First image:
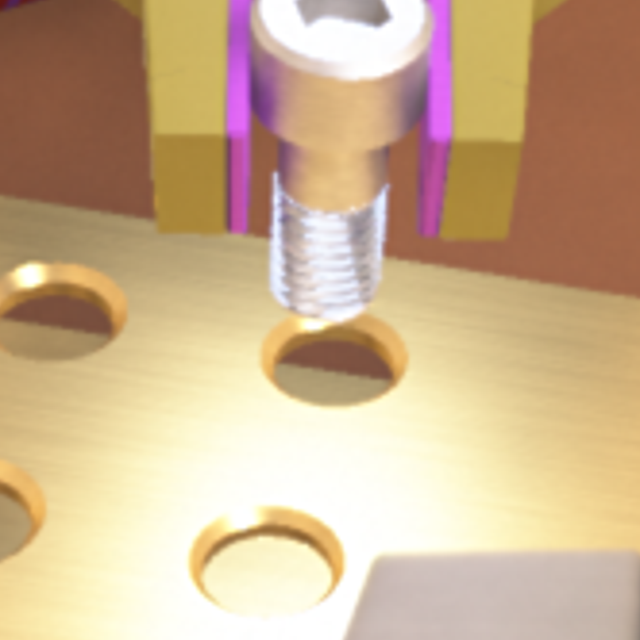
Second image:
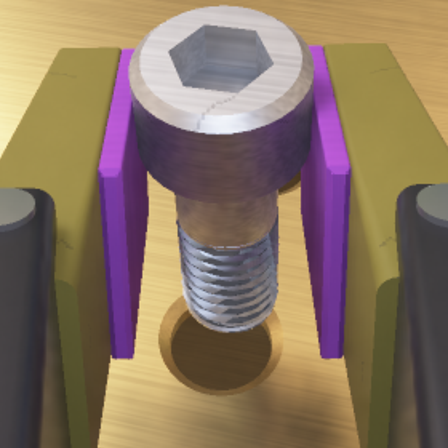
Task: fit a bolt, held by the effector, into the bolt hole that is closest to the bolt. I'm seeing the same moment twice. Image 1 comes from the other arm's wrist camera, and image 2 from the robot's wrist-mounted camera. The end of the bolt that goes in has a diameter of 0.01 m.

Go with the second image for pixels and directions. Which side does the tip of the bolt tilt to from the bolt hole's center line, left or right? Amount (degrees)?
Right, 1 degree
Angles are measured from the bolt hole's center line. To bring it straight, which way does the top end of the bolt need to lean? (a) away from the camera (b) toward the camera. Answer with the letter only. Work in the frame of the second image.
b
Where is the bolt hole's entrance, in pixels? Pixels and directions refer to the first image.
(334, 357)
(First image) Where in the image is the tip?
(324, 287)
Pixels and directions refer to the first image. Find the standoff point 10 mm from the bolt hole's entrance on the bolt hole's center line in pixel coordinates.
(337, 278)
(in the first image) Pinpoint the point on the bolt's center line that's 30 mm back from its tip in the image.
(340, 41)
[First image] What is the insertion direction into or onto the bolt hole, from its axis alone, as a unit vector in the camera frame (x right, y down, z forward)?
[-0.12, 0.76, 0.63]
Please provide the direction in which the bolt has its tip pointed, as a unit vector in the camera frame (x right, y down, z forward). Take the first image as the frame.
[-0.14, 0.73, 0.67]
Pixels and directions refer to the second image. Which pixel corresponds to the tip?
(230, 294)
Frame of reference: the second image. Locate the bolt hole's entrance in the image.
(220, 337)
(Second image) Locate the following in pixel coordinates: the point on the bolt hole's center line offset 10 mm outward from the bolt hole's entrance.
(219, 288)
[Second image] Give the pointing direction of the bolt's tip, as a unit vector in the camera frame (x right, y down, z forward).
[0.06, 0.73, 0.68]
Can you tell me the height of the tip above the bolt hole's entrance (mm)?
9 mm
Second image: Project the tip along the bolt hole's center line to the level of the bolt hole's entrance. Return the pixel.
(231, 337)
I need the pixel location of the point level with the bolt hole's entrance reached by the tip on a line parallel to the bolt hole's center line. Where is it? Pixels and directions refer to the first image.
(322, 356)
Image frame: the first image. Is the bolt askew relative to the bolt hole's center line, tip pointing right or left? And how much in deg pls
Left, 1 degree
